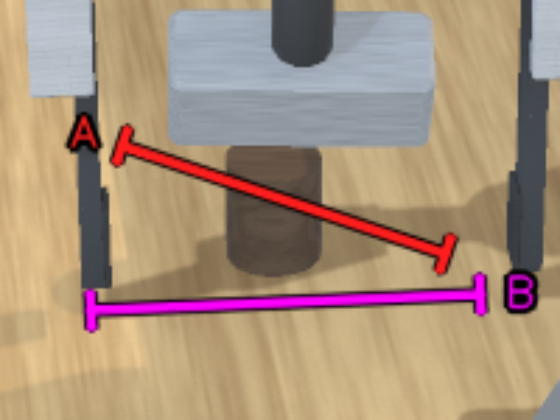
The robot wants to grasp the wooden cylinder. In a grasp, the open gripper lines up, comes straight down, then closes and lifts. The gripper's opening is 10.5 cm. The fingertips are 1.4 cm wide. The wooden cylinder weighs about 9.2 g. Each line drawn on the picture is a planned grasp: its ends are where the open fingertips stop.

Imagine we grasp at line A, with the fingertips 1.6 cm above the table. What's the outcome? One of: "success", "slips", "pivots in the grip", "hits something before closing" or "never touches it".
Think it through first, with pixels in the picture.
Open fingertips: (122, 145) and (445, 253)
Way in: clear.
The fingers overlap it by 1.4 cm from their tips.
Width at the pads: 2.5 cm
Once gripped, the pads press on it head-on.
Weight: about 9.2 g
Center of mass: (273, 205), 0.3 cm horizontally from the middle of where it's gripped
The pads can hold that.
Answer: success
